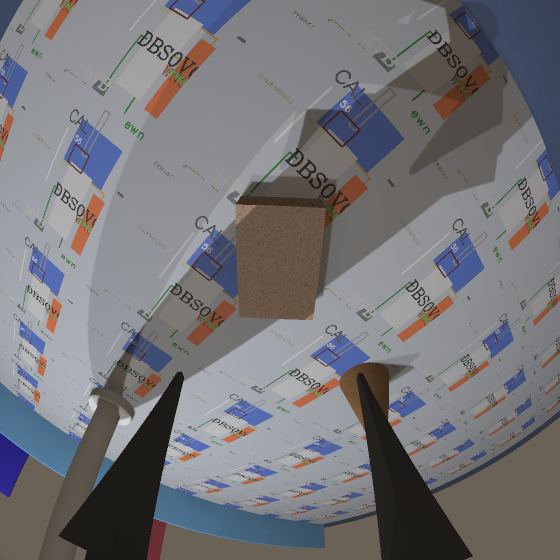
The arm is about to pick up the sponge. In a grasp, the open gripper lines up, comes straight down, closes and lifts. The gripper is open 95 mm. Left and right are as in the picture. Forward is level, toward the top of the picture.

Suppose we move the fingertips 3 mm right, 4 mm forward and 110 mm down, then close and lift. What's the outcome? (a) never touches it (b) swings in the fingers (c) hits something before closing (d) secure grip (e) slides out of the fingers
a

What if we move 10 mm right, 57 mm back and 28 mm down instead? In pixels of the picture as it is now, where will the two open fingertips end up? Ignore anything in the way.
[223, 396] and [350, 395]

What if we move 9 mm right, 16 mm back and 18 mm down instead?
[209, 370] and [361, 369]

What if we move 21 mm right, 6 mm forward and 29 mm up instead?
[208, 416] and [412, 409]

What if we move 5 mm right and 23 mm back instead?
[199, 399] and [357, 400]

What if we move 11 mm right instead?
[201, 376] and [376, 374]

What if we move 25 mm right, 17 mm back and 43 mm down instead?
[238, 346] and [374, 344]

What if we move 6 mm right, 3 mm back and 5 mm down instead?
[196, 371] and [365, 371]
